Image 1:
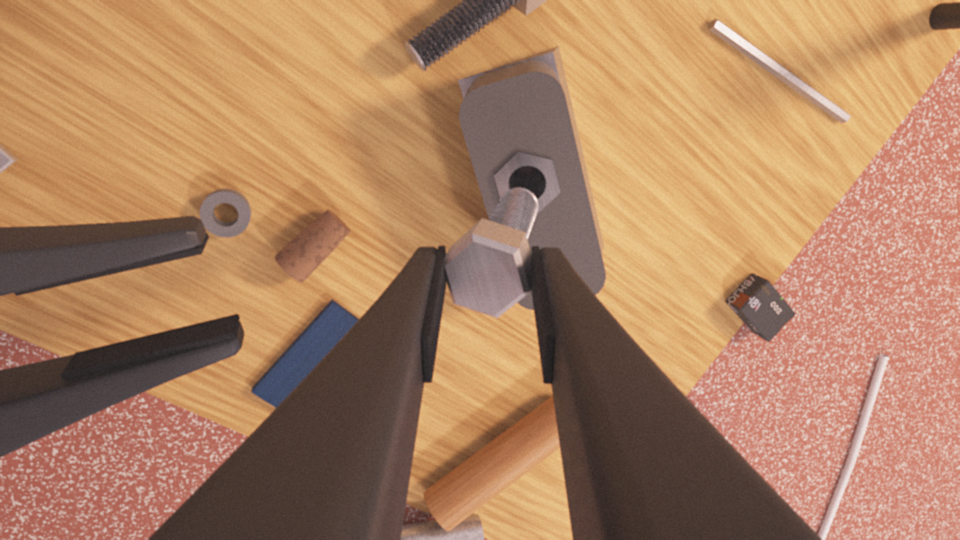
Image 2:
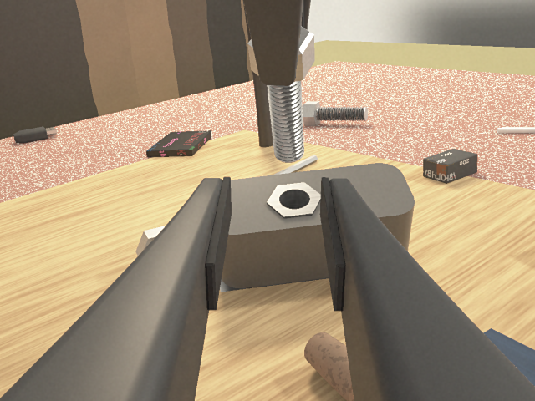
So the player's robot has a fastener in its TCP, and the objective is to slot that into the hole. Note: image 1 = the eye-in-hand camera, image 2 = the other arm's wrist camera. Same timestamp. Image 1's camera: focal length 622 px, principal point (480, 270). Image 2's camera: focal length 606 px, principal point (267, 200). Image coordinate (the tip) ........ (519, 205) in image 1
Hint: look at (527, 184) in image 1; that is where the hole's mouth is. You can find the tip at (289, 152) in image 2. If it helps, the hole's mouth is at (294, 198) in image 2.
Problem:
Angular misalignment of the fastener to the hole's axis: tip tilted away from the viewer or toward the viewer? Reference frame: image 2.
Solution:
away
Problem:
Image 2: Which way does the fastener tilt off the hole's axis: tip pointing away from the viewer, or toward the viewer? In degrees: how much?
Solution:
away, 8.9°
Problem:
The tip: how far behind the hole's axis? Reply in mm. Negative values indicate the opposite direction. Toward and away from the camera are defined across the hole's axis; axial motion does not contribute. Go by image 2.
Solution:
-2.7
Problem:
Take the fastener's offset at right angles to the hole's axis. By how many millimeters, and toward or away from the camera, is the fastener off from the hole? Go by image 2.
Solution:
2.7 mm toward the camera.
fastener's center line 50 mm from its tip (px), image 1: (486, 274)
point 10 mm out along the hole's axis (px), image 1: (527, 193)
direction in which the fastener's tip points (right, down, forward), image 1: [0.21, -0.41, 0.89]
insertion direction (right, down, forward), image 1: [0.05, -0.42, 0.91]
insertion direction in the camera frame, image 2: [0.05, 0.76, 0.65]
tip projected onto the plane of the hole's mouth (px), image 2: (291, 203)
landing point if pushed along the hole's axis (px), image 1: (518, 181)
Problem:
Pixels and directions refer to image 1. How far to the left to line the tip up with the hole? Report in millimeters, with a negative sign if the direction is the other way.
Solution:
-2.8
